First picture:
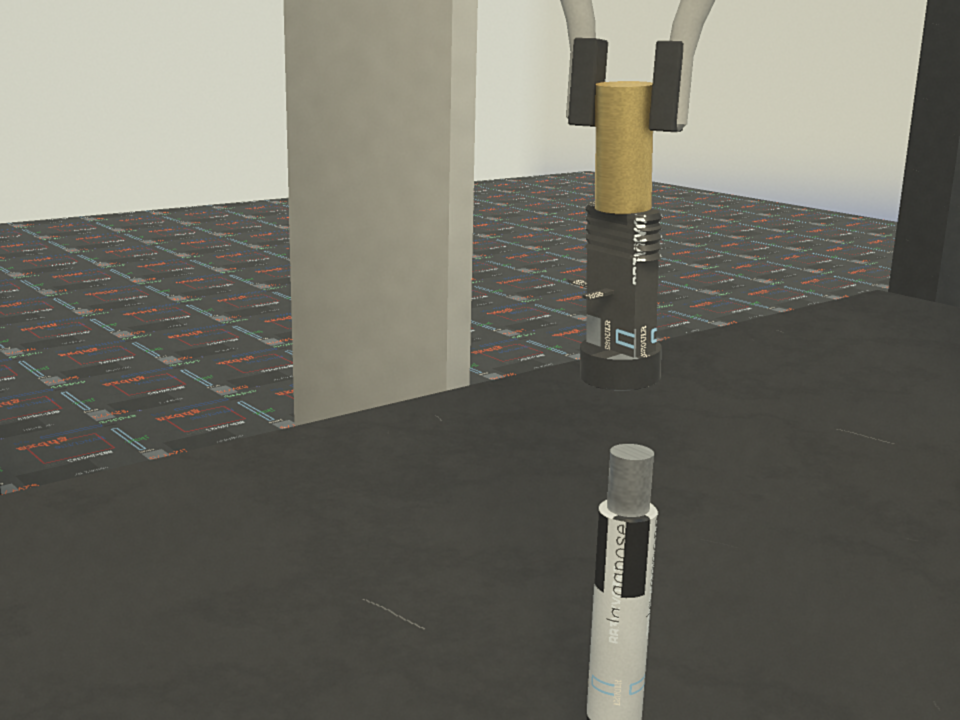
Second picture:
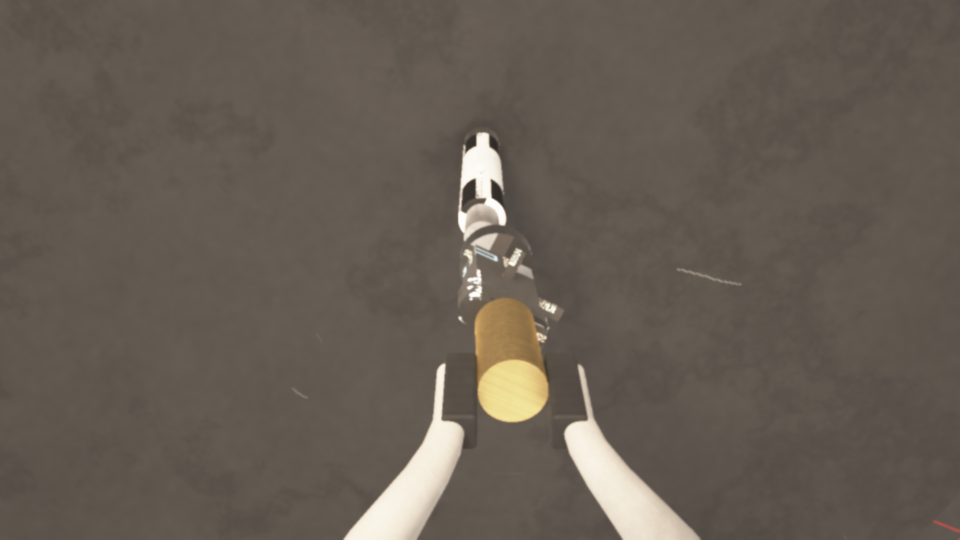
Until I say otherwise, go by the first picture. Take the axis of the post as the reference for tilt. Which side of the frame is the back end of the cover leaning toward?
Left

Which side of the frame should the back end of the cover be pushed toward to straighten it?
Right

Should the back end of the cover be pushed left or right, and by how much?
Right, 2.5°

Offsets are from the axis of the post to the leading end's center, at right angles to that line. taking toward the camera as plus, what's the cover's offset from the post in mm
+1.2 mm

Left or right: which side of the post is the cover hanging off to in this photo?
left

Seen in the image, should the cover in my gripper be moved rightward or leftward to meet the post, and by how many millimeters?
Rightward, 4.6 mm

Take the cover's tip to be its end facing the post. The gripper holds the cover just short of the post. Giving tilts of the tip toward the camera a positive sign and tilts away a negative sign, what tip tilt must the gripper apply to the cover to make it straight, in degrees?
+2.8°

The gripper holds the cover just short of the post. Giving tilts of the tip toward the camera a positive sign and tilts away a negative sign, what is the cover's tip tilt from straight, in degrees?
-2.8°

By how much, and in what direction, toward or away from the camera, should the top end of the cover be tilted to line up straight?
2.8° away from the camera
